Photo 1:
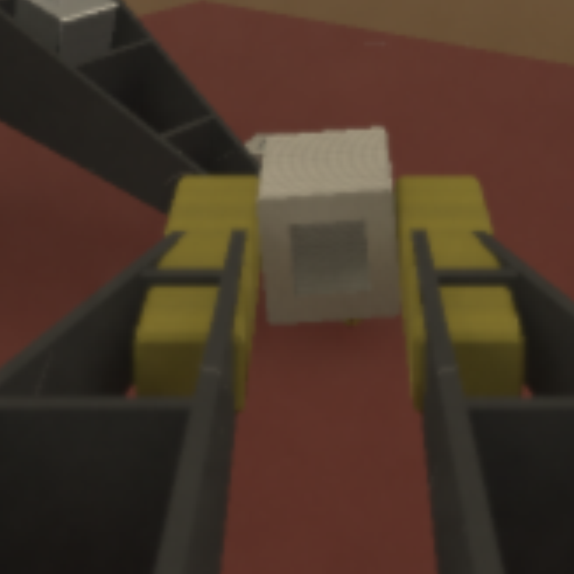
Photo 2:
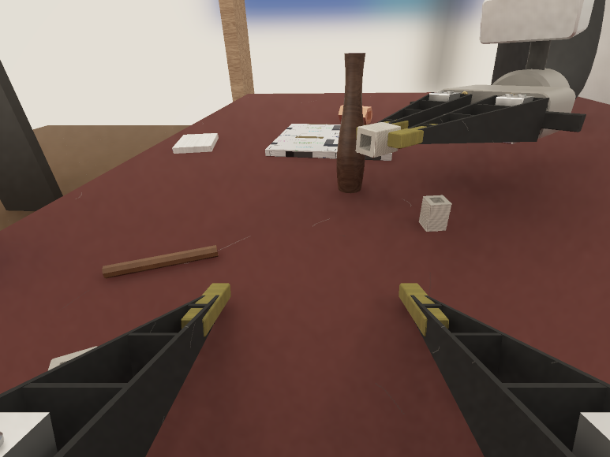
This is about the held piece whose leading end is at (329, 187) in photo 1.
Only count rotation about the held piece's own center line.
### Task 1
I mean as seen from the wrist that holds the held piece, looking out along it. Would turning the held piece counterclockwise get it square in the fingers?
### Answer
No

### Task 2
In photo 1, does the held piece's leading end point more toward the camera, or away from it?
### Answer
Away

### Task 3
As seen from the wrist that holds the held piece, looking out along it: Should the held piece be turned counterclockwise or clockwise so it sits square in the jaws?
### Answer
Clockwise

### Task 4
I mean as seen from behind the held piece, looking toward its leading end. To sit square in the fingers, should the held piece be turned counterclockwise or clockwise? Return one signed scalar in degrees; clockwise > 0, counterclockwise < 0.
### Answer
4.4
